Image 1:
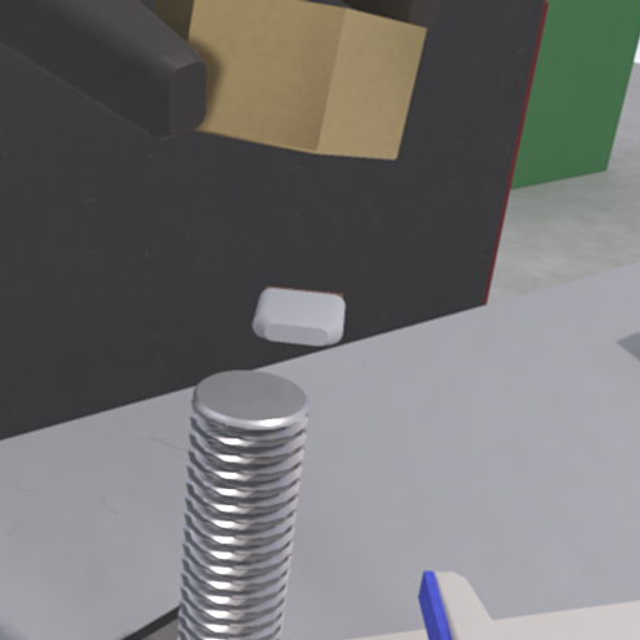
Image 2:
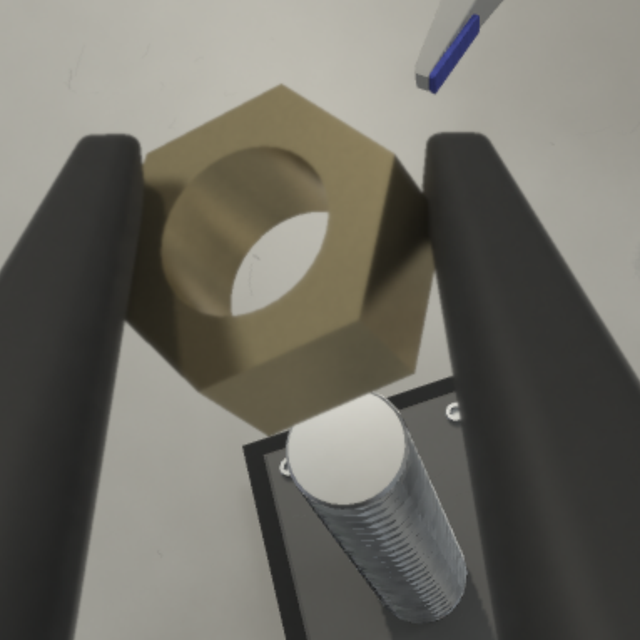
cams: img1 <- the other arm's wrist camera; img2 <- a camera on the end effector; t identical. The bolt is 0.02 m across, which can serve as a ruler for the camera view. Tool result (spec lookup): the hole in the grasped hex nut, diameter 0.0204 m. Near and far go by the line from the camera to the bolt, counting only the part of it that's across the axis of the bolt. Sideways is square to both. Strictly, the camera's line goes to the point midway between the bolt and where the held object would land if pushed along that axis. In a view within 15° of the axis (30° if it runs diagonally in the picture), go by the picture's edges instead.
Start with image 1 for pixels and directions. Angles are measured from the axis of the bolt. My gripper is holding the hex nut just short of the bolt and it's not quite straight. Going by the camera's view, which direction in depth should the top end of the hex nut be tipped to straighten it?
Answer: Toward the camera
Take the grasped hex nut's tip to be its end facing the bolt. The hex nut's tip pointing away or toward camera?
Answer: toward
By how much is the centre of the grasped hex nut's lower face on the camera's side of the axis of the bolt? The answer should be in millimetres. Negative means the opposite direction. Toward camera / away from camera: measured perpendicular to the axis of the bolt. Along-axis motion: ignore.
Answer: 5.2
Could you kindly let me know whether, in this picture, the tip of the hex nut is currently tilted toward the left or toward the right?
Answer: The tip is tilted toward the left.
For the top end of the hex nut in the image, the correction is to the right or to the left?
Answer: left
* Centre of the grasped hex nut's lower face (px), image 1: x=265, y=135
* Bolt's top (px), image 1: x=251, y=394
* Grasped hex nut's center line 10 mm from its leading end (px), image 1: x=279, y=60
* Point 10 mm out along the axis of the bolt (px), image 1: x=256, y=338
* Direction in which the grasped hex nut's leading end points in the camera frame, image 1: [-0.16, 0.92, 0.35]
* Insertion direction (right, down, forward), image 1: [-0.04, 0.86, 0.50]
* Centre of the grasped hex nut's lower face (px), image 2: x=305, y=287
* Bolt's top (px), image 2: x=345, y=445
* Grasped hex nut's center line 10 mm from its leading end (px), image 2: x=270, y=254
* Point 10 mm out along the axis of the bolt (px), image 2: x=331, y=420
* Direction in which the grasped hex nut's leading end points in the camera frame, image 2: [0.44, 0.45, 0.77]
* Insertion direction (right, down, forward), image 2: [0.27, 0.55, 0.79]
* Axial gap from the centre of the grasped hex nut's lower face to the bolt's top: 43.4 mm
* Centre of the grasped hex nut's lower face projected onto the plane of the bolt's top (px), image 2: x=372, y=422
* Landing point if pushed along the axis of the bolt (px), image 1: x=241, y=408
